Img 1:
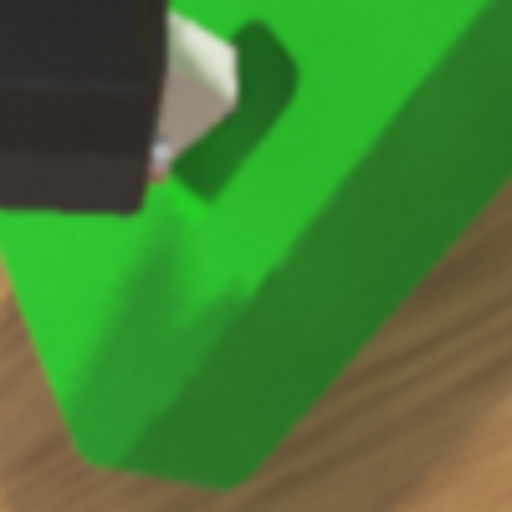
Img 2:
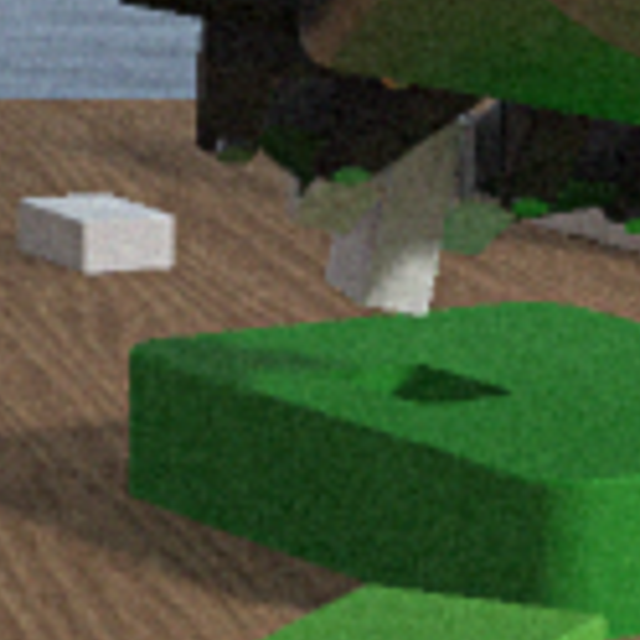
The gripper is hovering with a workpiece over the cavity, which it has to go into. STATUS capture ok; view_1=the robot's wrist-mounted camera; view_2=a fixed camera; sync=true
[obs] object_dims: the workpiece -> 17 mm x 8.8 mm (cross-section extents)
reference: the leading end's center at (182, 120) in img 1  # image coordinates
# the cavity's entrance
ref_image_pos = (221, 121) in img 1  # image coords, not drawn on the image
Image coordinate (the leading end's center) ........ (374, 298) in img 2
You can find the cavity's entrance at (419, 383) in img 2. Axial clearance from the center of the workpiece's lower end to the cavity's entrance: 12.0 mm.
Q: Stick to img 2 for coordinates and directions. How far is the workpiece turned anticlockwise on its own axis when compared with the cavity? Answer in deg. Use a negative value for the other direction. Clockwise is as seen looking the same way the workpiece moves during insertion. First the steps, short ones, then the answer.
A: Across its leading end, its midline runs from (341, 293) to (407, 304)
Matched to the cavity, that would run from (346, 295) to (402, 301)
So it's rolled about 18° clockwise
Final answer: -18

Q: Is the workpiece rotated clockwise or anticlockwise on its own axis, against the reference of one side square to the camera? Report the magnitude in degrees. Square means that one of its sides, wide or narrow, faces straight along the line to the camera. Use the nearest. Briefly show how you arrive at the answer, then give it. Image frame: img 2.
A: Across its leading end, its midline runs from (341, 293) to (407, 304)
Square to the camera, that would run from (340, 291) to (408, 306)
So it's rolled about 19° anticlockwise
Final answer: 19° anticlockwise

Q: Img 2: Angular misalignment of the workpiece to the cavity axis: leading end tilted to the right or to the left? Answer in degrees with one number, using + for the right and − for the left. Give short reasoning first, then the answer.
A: Leading end at (374, 298)
10 mm back along its center line: (390, 221)
If it were straight, that would be at (376, 219)
The difference has a component of 14.2 px to the right
At about 7.96 px/mm, that's 14.2 / 7.96 = 1.8 mm
Its tail end leans asin(1.8 / 10) = 10° that way, so its leading end points to the left
Final answer: -10

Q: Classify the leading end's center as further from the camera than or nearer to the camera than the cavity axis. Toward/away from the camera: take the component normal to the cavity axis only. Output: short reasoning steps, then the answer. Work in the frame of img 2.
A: Img 2: leading end at (374, 298), cavity at (419, 383)
Img 1: leading end at (182, 120), cavity at (221, 121)
Let g be the gap along the axis, d the offset away from img 2's camera, and s the offset to the right in img 2
s ≈ -6.0 mm
In img 2 it looks 10.4 mm out along the axis: 0.98 g + 0.2 d = 10.4
In img 1 it looks 1.5 mm across the axis (down is positive): 0.51 d - 0.86 s = 1.5
Solving: g = 12.1 mm, d = -7.2 mm
Final answer: Nearer
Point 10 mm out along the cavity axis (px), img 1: (156, 95)
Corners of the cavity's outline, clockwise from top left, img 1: (253, 5), (309, 79), (188, 237), (144, 157)
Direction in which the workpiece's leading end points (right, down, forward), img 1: [0.81, 0.42, 0.41]
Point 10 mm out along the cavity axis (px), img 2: (421, 305)
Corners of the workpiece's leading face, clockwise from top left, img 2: (322, 280), (387, 291), (427, 317), (361, 306)
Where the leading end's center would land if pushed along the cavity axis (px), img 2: (372, 393)
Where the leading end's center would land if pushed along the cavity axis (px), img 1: (263, 151)

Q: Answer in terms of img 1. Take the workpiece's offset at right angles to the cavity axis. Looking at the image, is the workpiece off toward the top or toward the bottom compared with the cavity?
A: It's off toward the bottom of the image.

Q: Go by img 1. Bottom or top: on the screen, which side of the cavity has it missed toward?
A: bottom
